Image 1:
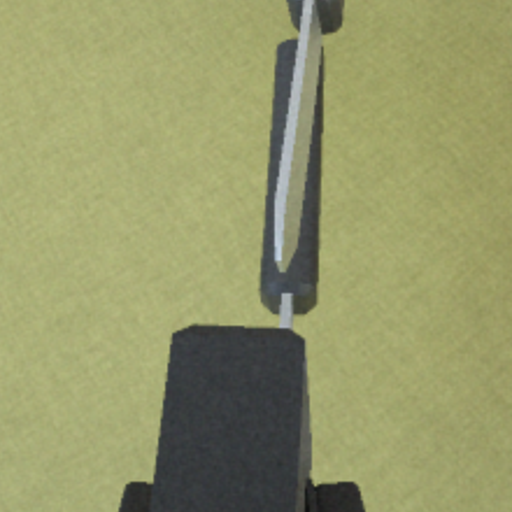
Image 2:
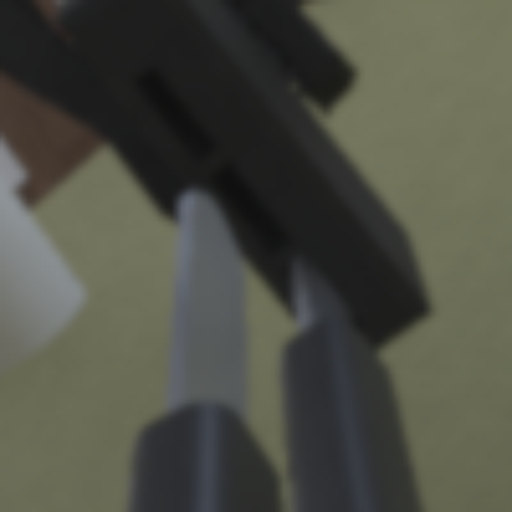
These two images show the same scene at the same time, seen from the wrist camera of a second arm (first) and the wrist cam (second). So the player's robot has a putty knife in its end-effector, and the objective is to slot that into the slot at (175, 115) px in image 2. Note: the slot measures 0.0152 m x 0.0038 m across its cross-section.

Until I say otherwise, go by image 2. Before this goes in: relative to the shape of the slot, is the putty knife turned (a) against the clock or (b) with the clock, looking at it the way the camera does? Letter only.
b

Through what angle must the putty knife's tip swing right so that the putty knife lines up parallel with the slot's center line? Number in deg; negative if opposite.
-0.2

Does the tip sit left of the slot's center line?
no

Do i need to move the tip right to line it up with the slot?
no

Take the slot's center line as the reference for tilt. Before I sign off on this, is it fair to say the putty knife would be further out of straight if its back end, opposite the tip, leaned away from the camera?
Yes

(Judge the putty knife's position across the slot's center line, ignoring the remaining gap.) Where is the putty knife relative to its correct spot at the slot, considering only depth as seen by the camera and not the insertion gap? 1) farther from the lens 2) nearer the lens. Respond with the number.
1
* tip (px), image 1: x=280, y=266
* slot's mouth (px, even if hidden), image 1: x=269, y=369
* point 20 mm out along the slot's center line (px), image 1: x=277, y=252
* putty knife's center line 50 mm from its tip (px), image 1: x=308, y=57
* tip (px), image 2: x=214, y=210
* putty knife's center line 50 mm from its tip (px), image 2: x=209, y=398
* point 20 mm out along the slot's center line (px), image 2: x=172, y=154
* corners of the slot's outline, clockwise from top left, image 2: x=132, y=81, x=153, y=65, x=218, y=148, x=197, y=163
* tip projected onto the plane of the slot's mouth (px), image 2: x=214, y=163
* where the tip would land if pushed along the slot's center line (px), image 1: x=272, y=386

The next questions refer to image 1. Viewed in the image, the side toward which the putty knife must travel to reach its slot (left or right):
Left

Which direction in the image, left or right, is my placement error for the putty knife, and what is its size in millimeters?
Right, 1 mm

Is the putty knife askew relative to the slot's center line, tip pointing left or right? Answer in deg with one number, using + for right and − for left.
-4.0

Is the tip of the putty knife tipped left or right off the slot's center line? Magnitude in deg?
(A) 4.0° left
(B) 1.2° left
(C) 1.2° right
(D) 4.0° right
A
